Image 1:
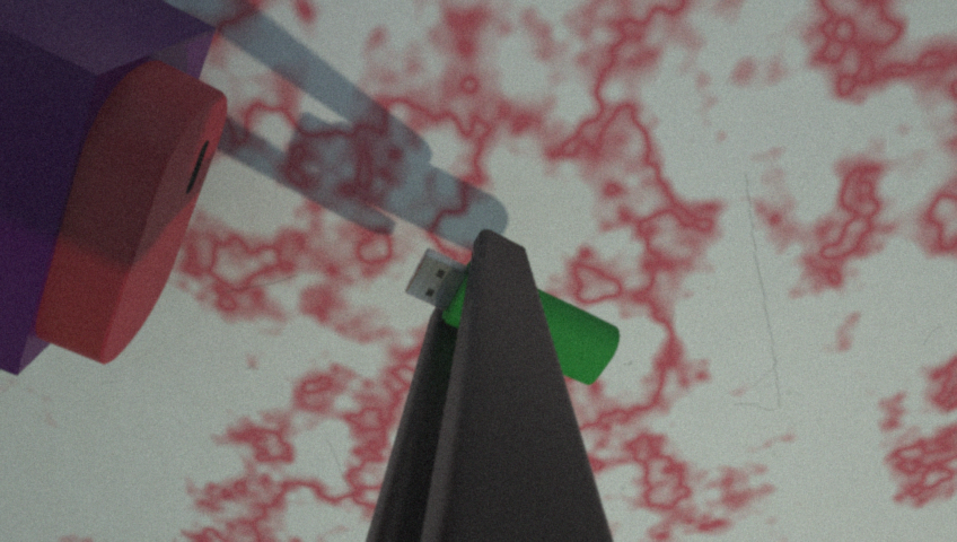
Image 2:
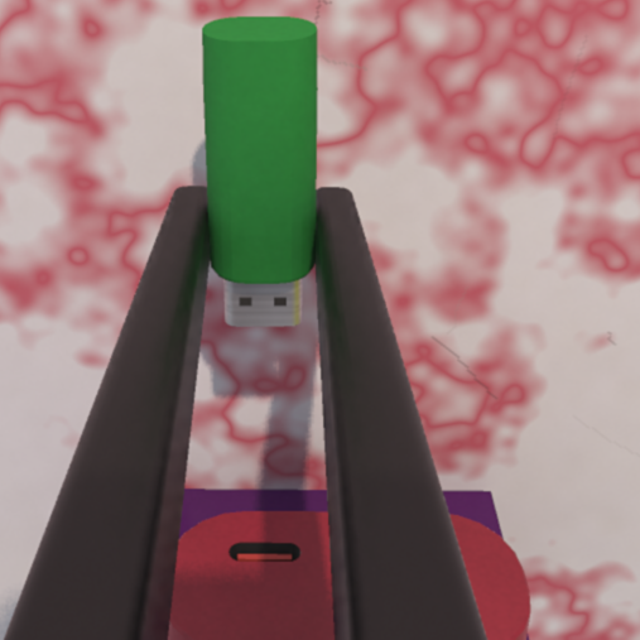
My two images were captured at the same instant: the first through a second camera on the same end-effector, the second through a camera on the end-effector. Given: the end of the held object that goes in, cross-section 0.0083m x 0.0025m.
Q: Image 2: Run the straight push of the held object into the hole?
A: Yes. It's lined up and straight, so guide it straight in.

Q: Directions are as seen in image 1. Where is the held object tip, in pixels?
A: (415, 270)

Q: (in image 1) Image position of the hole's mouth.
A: (197, 167)

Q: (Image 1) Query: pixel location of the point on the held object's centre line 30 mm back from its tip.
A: (586, 348)

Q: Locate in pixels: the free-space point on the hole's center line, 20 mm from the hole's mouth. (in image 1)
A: (329, 229)

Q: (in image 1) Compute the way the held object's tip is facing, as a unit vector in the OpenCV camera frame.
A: [-0.89, -0.42, -0.20]

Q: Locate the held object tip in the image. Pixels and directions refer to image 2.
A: (263, 321)

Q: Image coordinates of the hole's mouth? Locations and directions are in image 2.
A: (264, 551)

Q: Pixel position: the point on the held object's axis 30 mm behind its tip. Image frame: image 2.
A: (259, 56)

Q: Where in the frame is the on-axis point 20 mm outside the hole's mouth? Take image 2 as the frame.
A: (264, 424)

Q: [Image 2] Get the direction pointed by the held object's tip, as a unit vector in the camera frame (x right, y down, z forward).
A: [0.01, 0.89, 0.46]

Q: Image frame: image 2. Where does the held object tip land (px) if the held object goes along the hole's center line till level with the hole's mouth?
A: (264, 552)

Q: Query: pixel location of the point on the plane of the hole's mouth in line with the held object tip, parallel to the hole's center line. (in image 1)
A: (197, 167)
